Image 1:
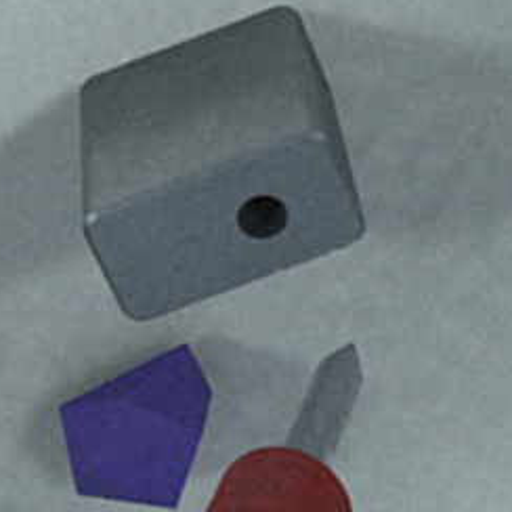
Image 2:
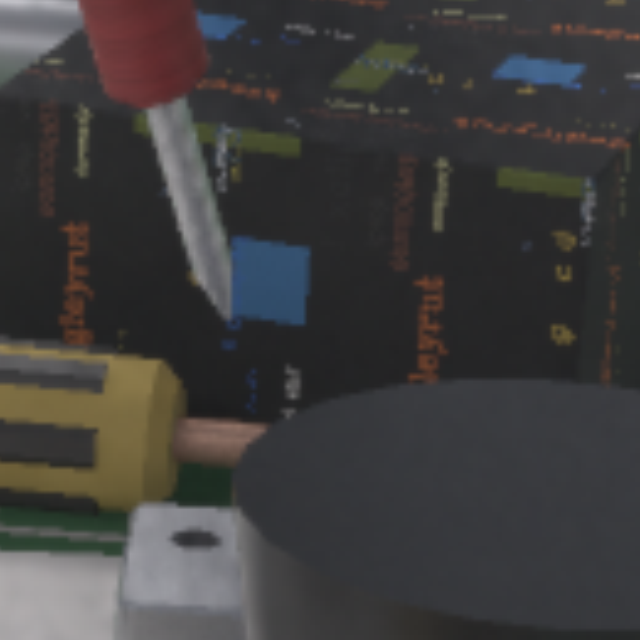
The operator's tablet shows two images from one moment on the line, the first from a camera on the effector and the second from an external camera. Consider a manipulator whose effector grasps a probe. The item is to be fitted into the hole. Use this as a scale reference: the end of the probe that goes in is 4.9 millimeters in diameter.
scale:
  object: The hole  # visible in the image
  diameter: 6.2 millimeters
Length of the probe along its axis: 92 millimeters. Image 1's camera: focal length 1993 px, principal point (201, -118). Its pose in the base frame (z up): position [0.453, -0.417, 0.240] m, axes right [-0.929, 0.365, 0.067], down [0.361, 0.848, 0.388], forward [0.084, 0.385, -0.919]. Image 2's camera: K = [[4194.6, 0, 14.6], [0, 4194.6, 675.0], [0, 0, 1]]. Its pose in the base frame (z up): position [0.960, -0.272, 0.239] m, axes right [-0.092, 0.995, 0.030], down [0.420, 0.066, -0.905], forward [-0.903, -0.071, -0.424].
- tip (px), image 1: (352, 345)
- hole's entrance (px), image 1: (262, 217)
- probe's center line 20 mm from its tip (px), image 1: (316, 431)
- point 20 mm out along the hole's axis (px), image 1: (279, 314)
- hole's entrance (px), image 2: (195, 539)
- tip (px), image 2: (227, 318)
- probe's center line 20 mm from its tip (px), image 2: (188, 181)
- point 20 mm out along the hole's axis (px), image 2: (203, 388)
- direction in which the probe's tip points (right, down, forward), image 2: [0.27, 0.77, 0.58]
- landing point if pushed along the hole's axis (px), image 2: (216, 519)
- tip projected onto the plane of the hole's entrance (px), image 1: (322, 212)
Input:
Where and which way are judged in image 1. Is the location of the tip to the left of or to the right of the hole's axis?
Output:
right
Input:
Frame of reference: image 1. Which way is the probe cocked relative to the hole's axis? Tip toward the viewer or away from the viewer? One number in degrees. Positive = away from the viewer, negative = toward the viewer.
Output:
14
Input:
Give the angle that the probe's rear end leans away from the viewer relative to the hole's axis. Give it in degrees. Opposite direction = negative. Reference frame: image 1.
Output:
-14
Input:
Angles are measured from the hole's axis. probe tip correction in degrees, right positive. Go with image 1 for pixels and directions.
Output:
-16
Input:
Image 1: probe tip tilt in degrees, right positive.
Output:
16
